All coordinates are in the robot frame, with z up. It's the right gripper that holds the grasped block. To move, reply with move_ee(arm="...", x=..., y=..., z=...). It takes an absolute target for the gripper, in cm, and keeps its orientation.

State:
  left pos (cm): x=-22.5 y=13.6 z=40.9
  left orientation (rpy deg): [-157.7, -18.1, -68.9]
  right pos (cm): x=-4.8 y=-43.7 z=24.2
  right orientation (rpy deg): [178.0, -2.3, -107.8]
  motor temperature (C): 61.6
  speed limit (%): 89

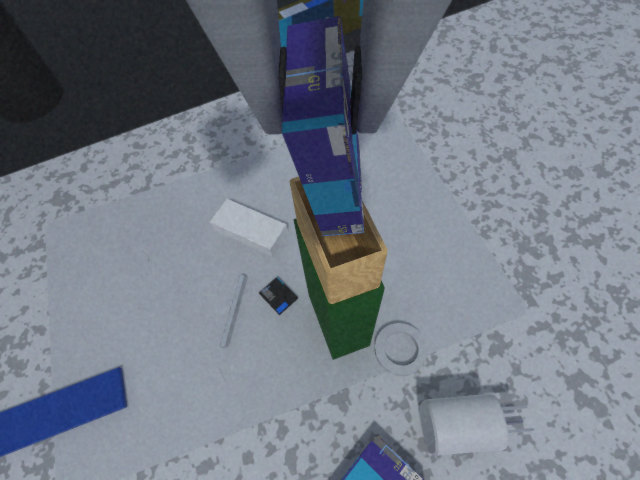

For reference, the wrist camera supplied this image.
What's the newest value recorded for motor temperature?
61.6 C
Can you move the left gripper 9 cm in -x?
move_ee(arm="left", x=-31.5, y=13.6, z=40.9)
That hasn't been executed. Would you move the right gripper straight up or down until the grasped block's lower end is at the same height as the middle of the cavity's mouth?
move_ee(arm="right", x=-4.8, y=-43.7, z=22.4)
